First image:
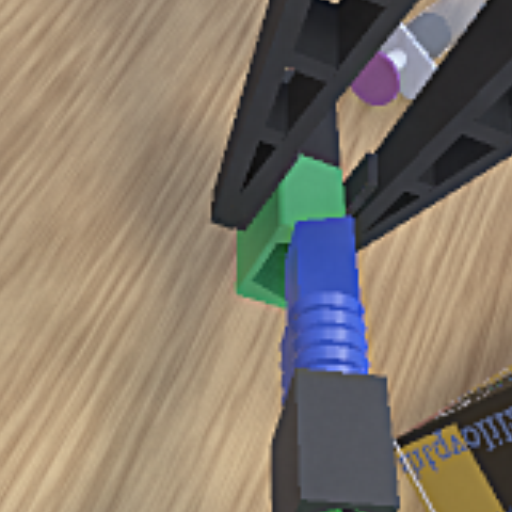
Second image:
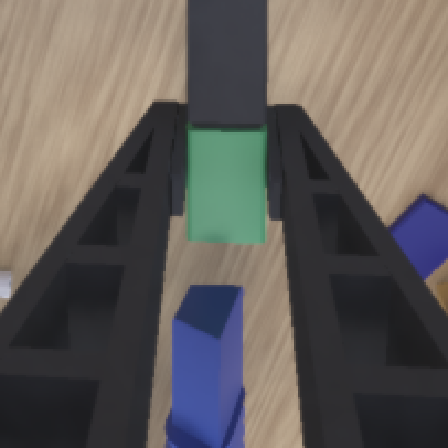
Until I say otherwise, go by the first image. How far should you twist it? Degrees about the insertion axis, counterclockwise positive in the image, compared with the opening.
-14.8
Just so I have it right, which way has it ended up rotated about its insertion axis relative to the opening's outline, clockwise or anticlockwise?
Anticlockwise
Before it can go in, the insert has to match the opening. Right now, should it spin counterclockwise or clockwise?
clockwise
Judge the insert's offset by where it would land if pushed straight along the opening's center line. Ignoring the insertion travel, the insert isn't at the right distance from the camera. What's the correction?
Move it farther from the camera.
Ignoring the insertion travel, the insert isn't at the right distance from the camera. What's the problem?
It's too close to the camera.
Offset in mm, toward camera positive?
14.5 mm
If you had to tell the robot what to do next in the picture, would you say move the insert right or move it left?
I'd say move it left.
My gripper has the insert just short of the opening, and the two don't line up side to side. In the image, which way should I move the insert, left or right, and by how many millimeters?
Left, 4.4 mm
